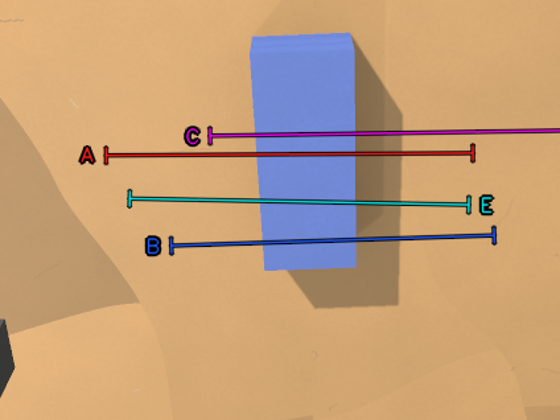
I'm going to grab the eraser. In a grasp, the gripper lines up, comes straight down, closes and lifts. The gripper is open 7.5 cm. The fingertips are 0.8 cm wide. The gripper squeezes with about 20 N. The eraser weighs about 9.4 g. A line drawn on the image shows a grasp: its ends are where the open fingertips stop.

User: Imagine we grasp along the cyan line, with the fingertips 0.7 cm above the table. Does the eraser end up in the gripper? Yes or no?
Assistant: Yes
